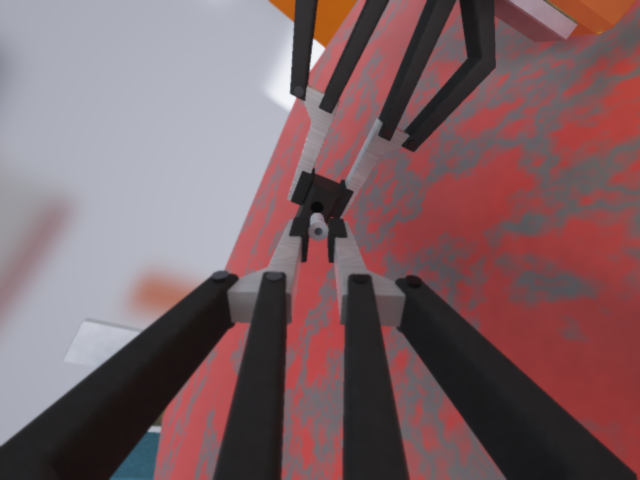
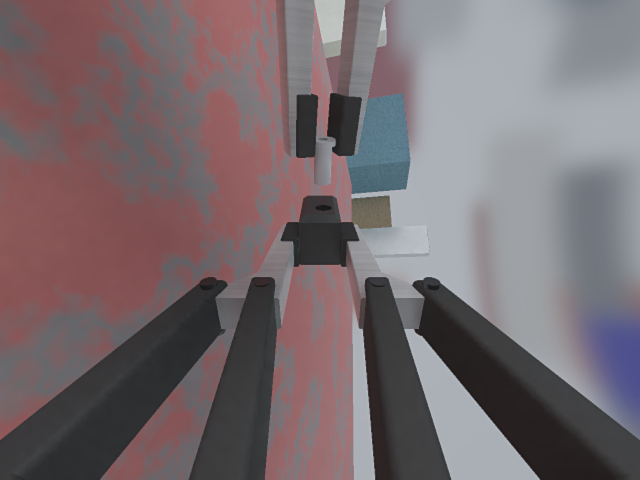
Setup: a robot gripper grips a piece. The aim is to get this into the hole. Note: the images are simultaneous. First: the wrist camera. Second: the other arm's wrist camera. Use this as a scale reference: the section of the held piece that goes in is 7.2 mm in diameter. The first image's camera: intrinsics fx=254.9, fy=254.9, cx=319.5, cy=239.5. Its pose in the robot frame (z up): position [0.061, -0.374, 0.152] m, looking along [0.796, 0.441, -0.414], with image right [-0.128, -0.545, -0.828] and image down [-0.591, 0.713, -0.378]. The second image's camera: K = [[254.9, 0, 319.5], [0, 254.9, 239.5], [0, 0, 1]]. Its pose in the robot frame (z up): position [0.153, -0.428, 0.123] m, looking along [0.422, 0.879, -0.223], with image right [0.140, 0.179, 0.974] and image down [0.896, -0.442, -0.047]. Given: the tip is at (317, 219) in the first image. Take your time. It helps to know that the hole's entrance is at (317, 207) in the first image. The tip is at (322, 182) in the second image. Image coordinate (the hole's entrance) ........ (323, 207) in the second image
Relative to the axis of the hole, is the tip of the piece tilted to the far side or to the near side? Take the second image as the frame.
Far side
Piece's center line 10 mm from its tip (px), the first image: (317, 225)
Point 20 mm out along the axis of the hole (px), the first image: (317, 224)
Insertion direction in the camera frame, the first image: [-0.01, -0.53, 0.85]
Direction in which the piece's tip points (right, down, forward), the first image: [-0.05, -0.41, 0.91]
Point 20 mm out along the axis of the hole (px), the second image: (323, 161)
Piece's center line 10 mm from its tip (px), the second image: (322, 159)
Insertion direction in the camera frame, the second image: [0.00, 0.89, 0.45]
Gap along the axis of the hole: 11.1 mm
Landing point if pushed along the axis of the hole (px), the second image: (322, 206)
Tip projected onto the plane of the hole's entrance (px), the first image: (317, 210)
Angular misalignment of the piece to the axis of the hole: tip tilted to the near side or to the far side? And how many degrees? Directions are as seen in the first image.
8 degrees to the far side
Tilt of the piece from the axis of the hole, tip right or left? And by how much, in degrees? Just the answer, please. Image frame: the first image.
2 degrees left
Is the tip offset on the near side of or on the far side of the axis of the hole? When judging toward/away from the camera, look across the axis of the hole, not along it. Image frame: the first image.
Far side
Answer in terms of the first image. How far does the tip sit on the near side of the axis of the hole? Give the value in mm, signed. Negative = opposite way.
-1.6
